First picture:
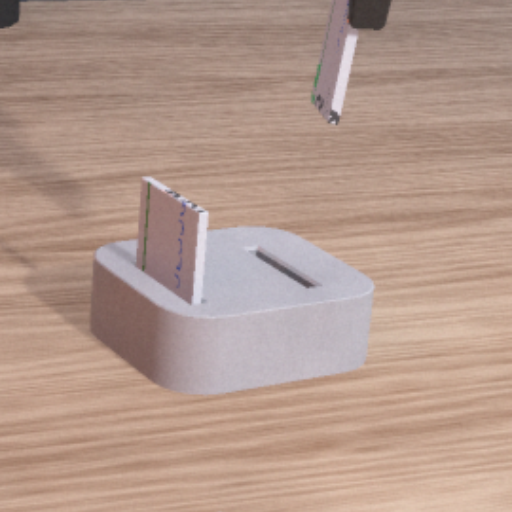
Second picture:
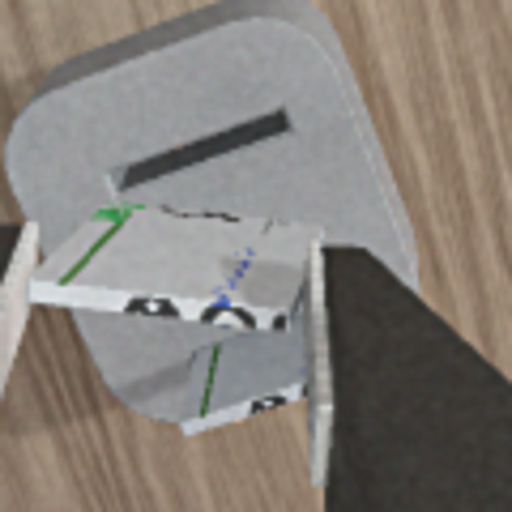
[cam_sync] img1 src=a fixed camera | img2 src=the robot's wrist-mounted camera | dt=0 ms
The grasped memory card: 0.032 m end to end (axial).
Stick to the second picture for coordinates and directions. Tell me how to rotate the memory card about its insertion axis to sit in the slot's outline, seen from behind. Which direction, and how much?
Counterclockwise, 25.8 degrees

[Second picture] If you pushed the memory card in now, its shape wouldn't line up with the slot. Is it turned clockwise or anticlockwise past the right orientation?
It's turned clockwise past it.

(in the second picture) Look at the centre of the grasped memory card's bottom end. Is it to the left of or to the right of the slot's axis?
right

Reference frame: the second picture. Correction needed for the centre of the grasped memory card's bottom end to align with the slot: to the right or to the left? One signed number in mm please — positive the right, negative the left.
-4.3

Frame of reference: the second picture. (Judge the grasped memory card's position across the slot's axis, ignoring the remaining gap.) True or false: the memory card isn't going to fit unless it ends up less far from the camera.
False

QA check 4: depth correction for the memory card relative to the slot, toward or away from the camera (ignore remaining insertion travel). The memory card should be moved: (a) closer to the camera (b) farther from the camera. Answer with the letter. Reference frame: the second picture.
b

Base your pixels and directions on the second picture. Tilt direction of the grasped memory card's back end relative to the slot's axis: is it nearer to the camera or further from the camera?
nearer

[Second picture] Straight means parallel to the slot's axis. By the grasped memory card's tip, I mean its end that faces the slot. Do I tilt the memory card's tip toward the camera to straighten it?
Yes.

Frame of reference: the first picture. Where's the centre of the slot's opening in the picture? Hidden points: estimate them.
[281, 266]

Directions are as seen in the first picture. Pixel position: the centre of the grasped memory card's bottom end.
[323, 112]

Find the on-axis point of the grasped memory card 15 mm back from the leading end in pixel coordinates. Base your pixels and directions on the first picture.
[339, 41]

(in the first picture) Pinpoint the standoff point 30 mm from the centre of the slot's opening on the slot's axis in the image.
[294, 132]

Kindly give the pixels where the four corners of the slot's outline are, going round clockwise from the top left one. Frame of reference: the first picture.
[245, 248], [256, 246], [319, 284], [307, 286]

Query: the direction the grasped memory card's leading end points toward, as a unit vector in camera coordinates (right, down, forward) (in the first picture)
[-0.19, 0.95, 0.25]

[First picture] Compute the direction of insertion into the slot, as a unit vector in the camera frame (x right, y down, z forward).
[-0.07, 0.94, 0.34]

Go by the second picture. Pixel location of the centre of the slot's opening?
[198, 153]

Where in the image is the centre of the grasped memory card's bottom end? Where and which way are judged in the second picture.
[215, 222]

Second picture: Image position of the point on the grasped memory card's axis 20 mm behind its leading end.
[180, 271]

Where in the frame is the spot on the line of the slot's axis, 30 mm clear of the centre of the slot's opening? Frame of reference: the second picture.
[170, 238]

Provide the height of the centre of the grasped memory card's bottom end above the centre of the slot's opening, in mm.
36.1

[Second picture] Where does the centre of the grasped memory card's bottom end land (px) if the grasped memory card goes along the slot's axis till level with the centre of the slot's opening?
[241, 121]

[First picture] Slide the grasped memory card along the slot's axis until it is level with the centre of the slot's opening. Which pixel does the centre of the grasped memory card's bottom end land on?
[307, 275]

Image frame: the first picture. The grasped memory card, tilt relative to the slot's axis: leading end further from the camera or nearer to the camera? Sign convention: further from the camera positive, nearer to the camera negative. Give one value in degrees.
-5.9

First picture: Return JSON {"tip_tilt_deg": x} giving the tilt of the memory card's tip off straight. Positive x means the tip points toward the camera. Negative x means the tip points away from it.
{"tip_tilt_deg": 5.9}
